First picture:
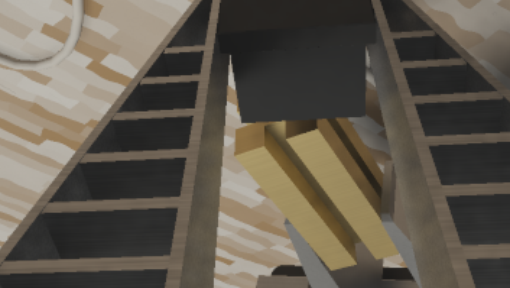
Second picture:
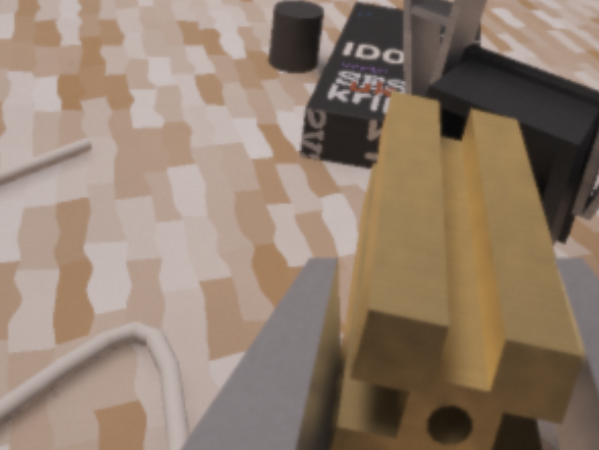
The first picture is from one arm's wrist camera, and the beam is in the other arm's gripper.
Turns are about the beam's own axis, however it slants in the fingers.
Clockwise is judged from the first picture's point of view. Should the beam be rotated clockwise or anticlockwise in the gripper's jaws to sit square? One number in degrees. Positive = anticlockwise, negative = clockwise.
-14
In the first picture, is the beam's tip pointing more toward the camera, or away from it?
toward
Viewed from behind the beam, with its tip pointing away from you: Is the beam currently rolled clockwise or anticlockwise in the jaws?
clockwise
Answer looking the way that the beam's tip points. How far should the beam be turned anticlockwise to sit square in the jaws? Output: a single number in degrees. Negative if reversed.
14
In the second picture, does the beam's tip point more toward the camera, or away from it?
away
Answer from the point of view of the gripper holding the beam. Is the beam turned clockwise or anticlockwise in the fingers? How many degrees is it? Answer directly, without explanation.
clockwise, 14°
